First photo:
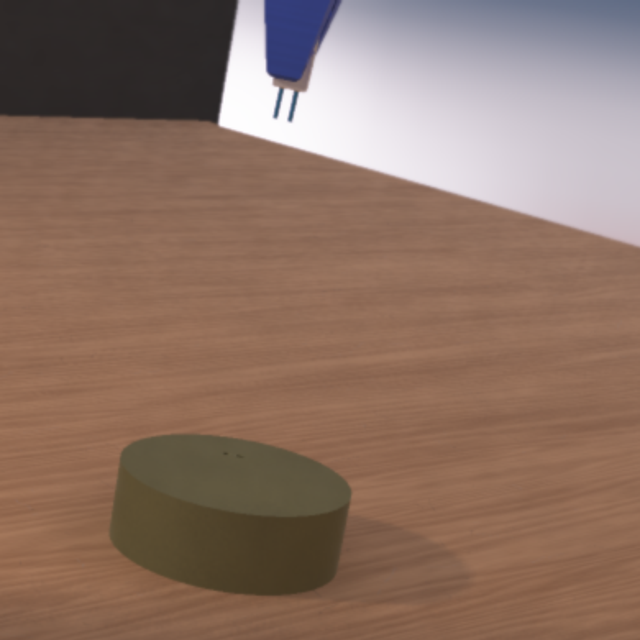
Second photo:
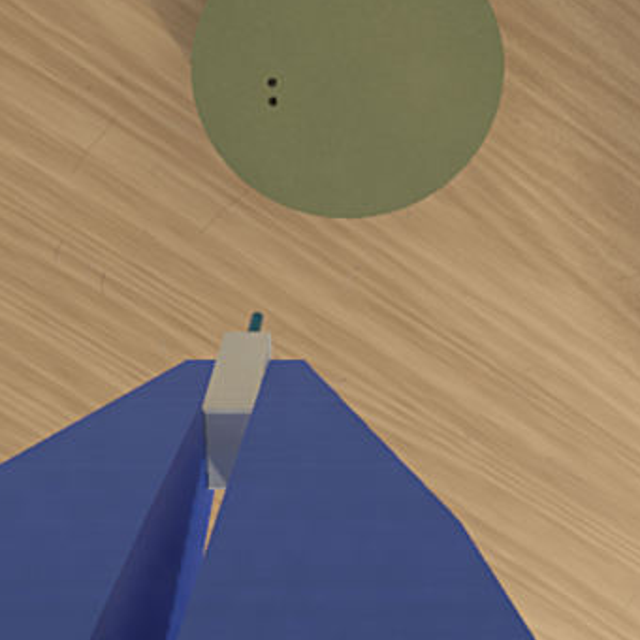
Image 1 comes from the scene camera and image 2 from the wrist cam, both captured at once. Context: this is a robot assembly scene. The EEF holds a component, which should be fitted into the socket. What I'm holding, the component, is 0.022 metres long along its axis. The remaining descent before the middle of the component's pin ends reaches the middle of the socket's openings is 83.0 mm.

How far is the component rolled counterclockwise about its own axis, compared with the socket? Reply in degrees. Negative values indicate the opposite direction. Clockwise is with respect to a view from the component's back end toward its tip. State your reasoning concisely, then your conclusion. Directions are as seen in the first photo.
Across its tip, its midline runs from [272, 118] to [292, 123]
Matched to the socket, that would run from [272, 118] to [292, 123]
So it's rolled about 0°
Answer: 0
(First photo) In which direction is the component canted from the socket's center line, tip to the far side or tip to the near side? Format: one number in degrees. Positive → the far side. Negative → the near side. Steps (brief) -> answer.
If it were straight, the component would be seen about 83° from end-on
It's seen about 86° from end-on
Its back end leans 86 - 83 = 3° to the far side, so its tip points to the near side
Answer: -3
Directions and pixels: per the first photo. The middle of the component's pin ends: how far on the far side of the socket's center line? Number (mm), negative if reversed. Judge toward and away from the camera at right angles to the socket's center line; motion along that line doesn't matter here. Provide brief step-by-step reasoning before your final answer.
The first photo: tip at [282, 120], socket at [233, 454]
The second photo: tip at [257, 332], socket at [272, 92]
Let g be the gap along the axis, d the offset away from the first photo's camera, and s the offset to the right in the first photo
s ≈ -1.7 mm
In the first photo it looks 78.7 mm out along the axis: 0.95 g + 0.3 d = 78.7
In the second photo it looks 1.8 mm across the axis (right is positive): -0.96 d - 0.28 s = 1.8
Solving: g = 83.3 mm, d = -1.4 mm
Answer: -1.4
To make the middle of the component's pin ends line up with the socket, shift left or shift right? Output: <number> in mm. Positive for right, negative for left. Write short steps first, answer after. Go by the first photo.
Tip at [282, 120], socket at [233, 454]
Gap along the axis ≈ 83.0 mm
Pushed straight in, it lands at [226, 455]
Its miss has a component of 6.8 px left
Scale that way ≈ 4.07 px/mm
Offset = 6.8 / 4.07 = 1.7 mm
Answer: +1.7
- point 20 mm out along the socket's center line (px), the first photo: [246, 377]
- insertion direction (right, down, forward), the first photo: [-0.13, 0.95, 0.29]
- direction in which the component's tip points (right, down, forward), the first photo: [-0.19, 0.95, 0.24]
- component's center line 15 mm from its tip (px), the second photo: [240, 407]
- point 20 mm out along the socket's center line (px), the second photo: [267, 127]
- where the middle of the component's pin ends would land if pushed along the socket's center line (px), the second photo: [281, 100]
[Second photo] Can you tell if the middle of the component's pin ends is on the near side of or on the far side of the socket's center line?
far side
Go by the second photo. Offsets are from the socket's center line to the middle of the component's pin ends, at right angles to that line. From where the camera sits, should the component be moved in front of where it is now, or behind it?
in front
